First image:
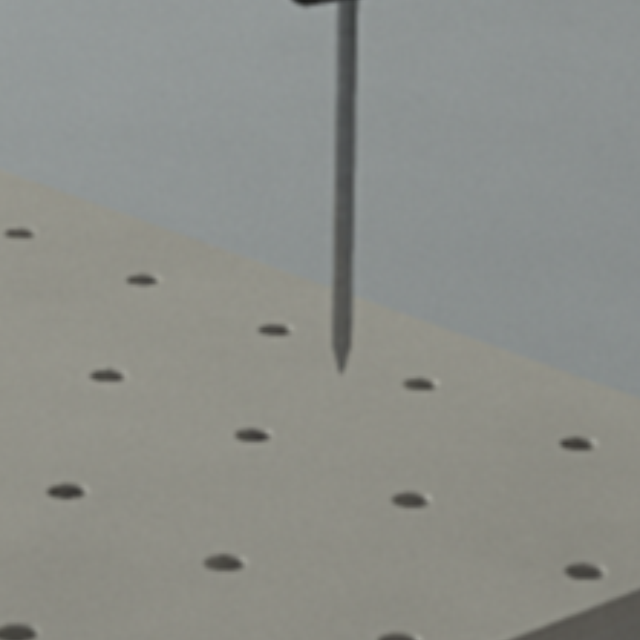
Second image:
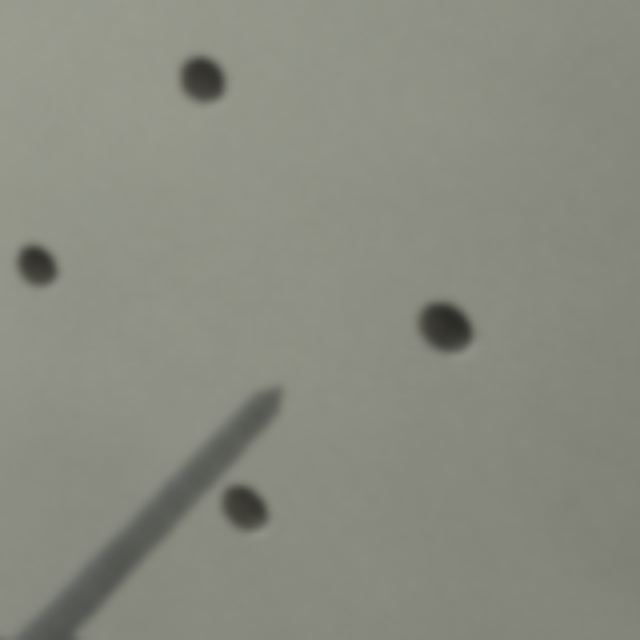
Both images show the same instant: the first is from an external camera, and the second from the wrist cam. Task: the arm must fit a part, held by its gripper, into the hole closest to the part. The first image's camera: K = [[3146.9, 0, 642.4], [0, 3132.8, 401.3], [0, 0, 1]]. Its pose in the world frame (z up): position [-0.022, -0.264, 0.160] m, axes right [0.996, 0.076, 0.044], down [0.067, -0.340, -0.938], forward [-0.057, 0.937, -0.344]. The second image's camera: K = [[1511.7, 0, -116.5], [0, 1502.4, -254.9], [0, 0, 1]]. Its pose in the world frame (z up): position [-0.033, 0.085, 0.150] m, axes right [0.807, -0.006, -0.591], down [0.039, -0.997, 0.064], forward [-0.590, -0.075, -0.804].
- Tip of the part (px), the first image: (341, 374)
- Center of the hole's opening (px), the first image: (411, 500)
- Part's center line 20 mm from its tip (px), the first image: (344, 184)
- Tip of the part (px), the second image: (281, 387)
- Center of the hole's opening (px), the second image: (446, 330)
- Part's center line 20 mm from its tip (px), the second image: (153, 521)
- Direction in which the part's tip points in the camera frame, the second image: [0.59, -0.05, 0.81]
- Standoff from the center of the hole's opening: 13.6 mm
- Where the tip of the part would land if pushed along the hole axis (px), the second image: (349, 316)
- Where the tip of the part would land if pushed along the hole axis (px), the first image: (339, 498)
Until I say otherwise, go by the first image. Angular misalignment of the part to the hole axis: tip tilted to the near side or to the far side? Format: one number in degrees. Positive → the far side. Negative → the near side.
-1
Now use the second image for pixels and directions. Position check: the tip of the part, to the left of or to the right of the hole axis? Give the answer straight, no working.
Left
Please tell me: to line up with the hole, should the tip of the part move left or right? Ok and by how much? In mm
7.3 mm right
